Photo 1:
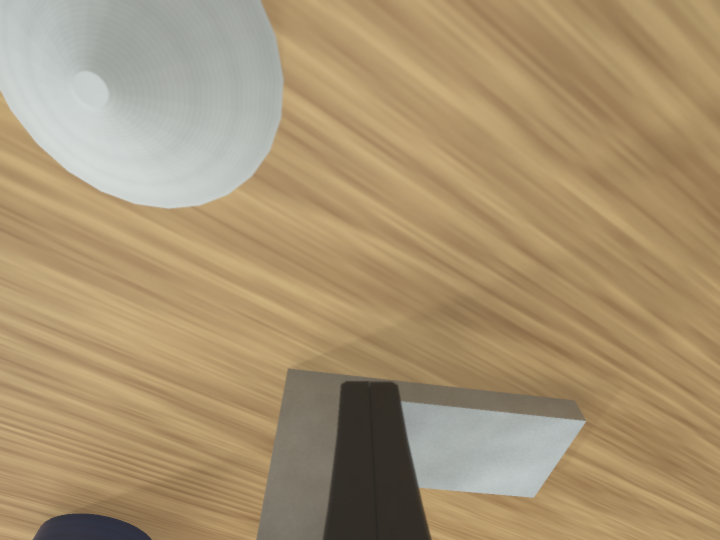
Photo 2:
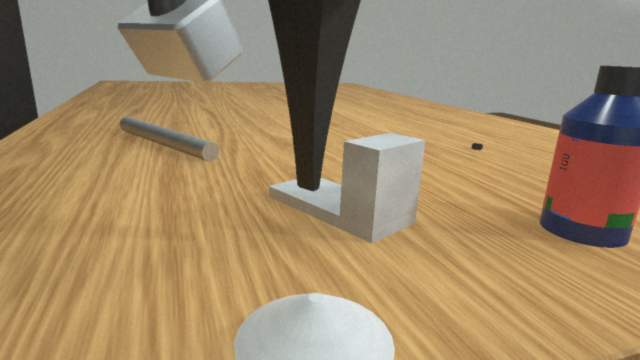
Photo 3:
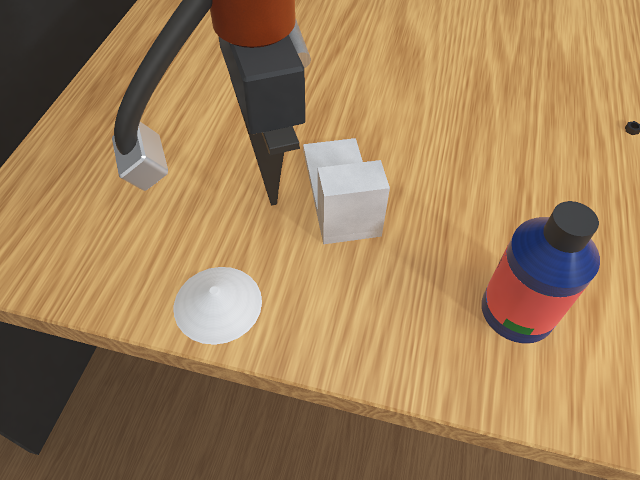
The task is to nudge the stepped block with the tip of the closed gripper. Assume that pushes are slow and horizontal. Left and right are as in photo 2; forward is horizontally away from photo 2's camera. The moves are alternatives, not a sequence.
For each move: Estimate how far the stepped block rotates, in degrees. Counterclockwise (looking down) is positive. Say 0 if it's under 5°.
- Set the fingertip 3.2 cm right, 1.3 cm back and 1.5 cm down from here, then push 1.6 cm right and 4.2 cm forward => 13
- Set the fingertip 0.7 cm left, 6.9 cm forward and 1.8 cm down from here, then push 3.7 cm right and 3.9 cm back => 18
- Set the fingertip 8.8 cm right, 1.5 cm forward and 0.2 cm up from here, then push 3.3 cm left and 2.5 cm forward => 0
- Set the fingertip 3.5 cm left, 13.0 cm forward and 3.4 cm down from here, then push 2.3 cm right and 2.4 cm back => 0
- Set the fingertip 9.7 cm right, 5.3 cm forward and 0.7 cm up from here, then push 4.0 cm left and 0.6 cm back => -12
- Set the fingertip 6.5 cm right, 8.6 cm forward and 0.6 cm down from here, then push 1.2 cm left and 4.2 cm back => -27
